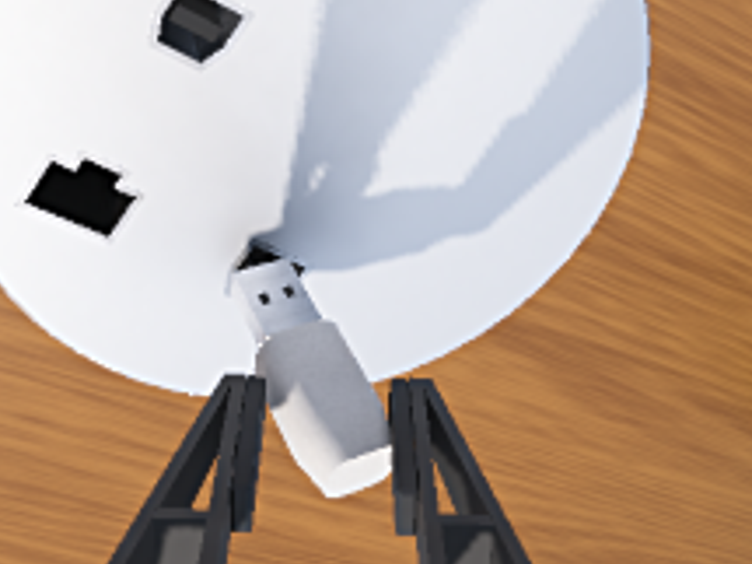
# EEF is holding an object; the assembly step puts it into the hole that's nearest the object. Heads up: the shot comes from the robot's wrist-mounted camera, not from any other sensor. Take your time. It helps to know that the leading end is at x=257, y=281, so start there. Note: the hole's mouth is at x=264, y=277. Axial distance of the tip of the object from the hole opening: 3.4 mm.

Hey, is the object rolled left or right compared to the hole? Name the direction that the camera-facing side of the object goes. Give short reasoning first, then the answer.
Across its leading end, its midline runs from x=230, y=289 to x=284, y=274
Matched to the hole, that would run from x=235, y=277 to x=279, y=285
So it's rolled about 33° left
Answer: Left
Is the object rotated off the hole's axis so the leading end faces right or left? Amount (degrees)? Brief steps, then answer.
Leading end at x=257, y=281
30 mm back along its center line: x=354, y=460
If it were straight, that would be at x=301, y=439
The difference has a component of 46.2 px right
At about 8.48 px/mm, that's 46.2 / 8.48 = 5.4 mm
Its tail end leans asin(5.4 / 30) = 10° that way, so its leading end points left
Answer: Left, 10 degrees
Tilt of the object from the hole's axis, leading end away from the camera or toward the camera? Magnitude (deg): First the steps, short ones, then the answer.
If it were straight, the object would be seen about 39° from end-on
It's seen about 55° from end-on
Its tail end leans 55 - 39 = 16° away from the camera, so its leading end points toward the camera
Answer: Toward, 16 degrees
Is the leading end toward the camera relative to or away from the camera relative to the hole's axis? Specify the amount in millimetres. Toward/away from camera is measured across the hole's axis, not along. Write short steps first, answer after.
Leading end at x=257, y=281, hole at x=264, y=277
Gap along the axis ≈ 3.4 mm
Pushed straight in, it lands at x=253, y=266
Its miss has a component of 13.2 px toward the camera
Scale that way ≈ 5.65 px/mm
Offset = 13.2 / 5.65 = 2.3 mm
Answer: Toward, 2.3 mm
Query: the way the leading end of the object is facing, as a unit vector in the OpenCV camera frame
[-0.44, -0.67, 0.60]
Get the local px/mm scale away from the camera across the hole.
5.6
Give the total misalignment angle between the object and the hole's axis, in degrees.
19 degrees
